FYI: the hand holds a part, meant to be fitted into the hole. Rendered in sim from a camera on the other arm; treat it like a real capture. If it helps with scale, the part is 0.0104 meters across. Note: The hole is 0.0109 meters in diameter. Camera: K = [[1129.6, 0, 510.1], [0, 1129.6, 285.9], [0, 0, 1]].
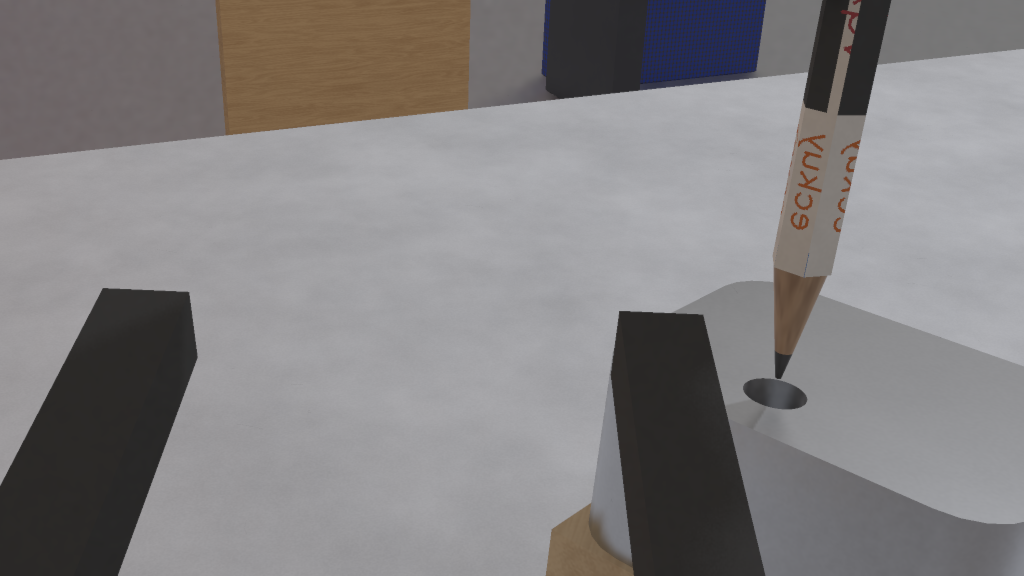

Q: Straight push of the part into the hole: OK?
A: Yes. It's lined up and straight, so slide it straight in.
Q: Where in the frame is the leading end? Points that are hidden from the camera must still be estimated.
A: [778, 377]
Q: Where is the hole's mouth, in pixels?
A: [774, 393]
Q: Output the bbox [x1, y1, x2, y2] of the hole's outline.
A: [743, 378, 807, 409]
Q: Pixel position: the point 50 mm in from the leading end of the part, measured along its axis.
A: [838, 87]
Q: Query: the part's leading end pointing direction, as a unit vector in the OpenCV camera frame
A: [-0.09, 0.91, 0.40]
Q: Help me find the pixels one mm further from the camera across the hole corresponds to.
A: 2.6
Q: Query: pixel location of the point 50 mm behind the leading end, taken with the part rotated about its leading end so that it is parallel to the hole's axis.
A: [838, 87]
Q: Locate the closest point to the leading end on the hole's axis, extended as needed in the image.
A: [778, 377]
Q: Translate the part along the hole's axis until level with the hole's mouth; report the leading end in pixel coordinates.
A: [774, 393]
